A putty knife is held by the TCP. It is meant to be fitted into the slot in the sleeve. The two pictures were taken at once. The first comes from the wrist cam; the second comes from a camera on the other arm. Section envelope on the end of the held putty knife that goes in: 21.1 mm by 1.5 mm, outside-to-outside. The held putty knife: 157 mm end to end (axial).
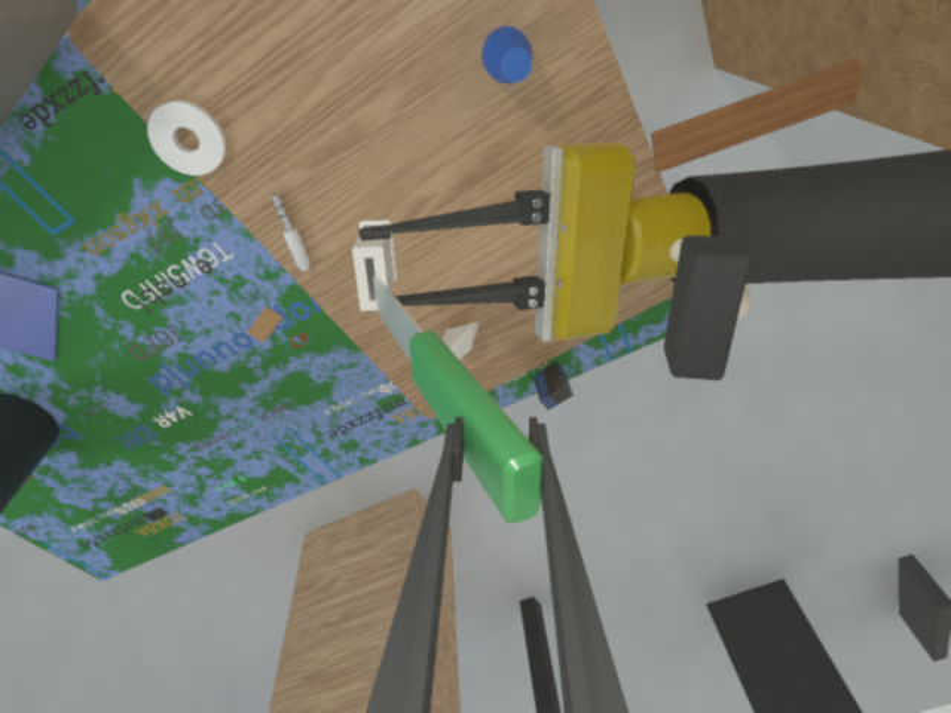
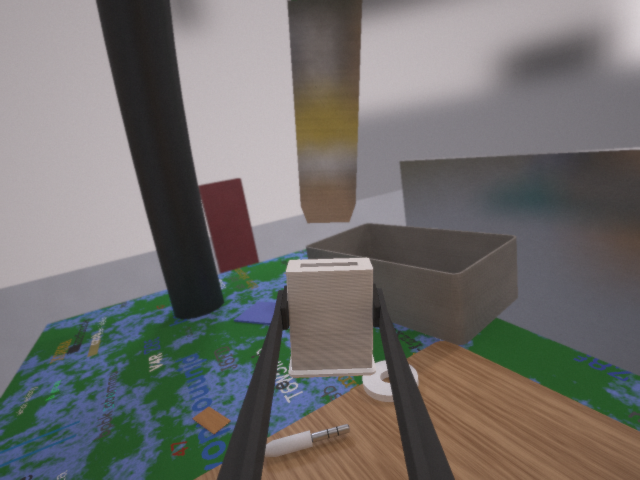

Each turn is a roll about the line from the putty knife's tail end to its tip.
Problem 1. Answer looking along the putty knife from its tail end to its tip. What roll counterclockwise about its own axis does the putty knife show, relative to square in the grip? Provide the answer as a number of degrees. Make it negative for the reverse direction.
0

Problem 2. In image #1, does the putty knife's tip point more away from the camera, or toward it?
Away

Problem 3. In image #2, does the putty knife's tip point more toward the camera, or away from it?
Away
